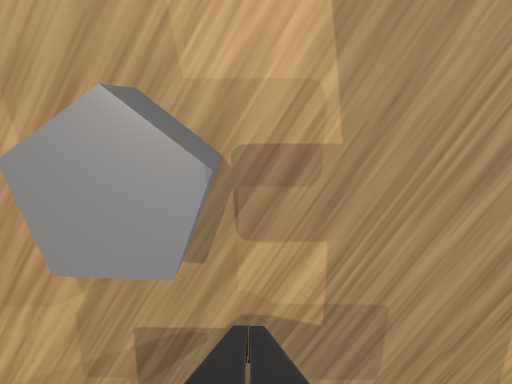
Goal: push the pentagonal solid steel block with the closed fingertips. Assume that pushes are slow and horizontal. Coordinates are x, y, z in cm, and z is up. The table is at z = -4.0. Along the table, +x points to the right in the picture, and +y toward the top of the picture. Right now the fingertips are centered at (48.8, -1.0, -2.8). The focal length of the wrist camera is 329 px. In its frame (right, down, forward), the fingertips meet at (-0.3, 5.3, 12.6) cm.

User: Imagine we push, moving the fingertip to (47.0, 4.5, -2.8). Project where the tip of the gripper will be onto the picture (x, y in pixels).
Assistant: (193, 188)

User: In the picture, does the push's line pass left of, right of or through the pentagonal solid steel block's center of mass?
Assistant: Right of it

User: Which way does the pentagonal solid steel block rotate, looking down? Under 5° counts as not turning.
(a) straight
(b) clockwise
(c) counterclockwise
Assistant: c

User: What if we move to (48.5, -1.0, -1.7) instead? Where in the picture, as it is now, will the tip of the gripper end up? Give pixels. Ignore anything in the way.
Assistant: (237, 350)

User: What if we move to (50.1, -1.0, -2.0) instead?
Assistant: (283, 344)

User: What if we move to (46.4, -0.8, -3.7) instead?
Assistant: (189, 309)
